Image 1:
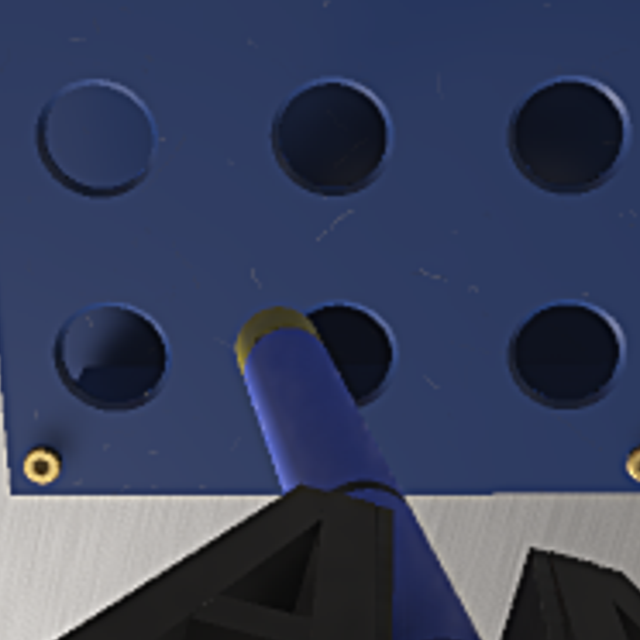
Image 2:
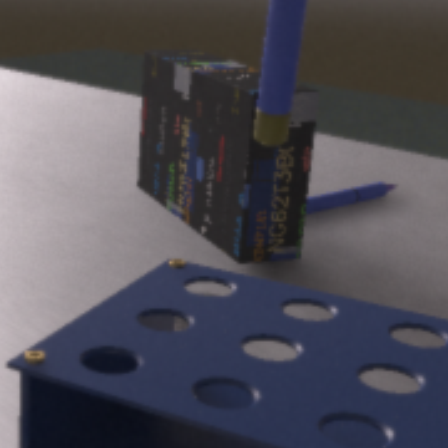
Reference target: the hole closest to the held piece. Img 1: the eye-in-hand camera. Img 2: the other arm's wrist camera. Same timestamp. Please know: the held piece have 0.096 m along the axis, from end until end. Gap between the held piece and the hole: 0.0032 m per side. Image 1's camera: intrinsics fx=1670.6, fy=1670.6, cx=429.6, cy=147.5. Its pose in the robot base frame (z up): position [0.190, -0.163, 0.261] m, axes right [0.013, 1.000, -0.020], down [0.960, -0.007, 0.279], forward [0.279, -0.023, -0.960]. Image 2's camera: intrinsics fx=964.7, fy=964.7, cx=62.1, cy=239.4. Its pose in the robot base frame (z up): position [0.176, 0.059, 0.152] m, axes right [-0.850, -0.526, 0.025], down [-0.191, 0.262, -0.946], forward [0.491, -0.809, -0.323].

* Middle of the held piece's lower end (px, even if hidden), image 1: (276, 344)
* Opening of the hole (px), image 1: (332, 137)
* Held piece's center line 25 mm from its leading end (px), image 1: (308, 418)
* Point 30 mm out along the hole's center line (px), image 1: (313, 204)
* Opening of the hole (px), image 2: (270, 346)
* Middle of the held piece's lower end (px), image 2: (270, 140)
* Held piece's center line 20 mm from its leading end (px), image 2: (279, 69)
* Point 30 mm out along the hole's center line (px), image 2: (281, 245)
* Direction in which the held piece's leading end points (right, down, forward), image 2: [0.00, 0.83, 0.55]
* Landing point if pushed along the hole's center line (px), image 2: (250, 338)
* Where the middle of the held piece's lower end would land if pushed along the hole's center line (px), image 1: (321, 182)

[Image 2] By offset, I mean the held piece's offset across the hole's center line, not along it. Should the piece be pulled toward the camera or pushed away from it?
pulled

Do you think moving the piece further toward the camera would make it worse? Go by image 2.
No

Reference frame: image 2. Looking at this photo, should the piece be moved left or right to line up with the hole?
It should be moved right.

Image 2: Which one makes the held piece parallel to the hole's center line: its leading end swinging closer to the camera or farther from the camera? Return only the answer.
Closer

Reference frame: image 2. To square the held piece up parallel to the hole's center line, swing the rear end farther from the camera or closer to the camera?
Farther

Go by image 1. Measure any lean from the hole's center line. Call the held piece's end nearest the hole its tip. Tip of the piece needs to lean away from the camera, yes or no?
No
